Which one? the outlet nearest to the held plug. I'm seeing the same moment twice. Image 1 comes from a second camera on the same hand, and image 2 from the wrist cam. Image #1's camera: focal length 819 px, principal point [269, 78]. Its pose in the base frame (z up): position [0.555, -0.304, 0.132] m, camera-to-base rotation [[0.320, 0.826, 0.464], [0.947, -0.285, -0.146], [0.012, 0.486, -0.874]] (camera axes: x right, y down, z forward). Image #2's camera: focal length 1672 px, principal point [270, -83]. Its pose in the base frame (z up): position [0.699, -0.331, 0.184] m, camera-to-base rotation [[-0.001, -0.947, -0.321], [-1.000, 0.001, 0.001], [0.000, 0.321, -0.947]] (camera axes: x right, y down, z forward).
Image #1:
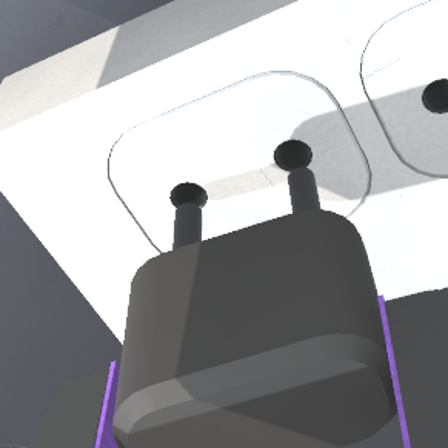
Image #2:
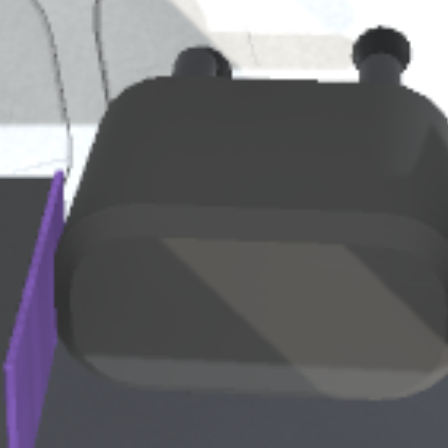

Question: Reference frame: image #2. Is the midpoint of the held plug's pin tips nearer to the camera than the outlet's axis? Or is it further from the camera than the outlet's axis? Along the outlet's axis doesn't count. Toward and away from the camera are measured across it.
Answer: nearer
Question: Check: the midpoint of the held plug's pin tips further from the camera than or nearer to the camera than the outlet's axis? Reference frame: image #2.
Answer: nearer
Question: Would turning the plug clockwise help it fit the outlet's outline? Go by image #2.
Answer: No.
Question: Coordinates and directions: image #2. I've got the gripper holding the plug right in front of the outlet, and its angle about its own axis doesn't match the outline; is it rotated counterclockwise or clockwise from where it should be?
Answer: It's rotated 7.3° clockwise from where it should be.
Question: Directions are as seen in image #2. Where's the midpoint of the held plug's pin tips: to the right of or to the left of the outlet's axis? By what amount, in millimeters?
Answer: 0 mm
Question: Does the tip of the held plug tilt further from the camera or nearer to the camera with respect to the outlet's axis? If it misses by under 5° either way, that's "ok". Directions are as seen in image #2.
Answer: ok
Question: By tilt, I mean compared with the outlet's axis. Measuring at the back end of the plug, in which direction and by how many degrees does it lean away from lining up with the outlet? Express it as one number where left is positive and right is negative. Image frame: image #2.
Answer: +3.6°
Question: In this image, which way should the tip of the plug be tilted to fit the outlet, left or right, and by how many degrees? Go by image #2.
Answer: Left, 3.6 degrees
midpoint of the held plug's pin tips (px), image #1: [244, 194]
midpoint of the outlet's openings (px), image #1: [240, 176]
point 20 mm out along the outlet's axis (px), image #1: [237, 260]
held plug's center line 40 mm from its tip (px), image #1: [256, 390]
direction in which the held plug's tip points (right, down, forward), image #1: [-0.06, -0.44, 0.89]
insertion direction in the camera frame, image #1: [-0.01, -0.49, 0.87]
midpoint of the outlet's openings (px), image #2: [291, 63]
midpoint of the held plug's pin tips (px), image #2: [288, 67]
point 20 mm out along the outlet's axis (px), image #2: [294, 150]
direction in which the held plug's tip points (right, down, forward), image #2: [0.06, -0.35, 0.94]
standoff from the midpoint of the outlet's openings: 3 mm
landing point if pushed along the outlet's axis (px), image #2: [287, 53]
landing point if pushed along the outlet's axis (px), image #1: [244, 181]
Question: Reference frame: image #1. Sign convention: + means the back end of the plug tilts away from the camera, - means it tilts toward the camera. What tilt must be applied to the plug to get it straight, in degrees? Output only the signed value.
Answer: +2.7
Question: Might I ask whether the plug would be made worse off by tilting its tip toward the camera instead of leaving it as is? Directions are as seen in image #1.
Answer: No
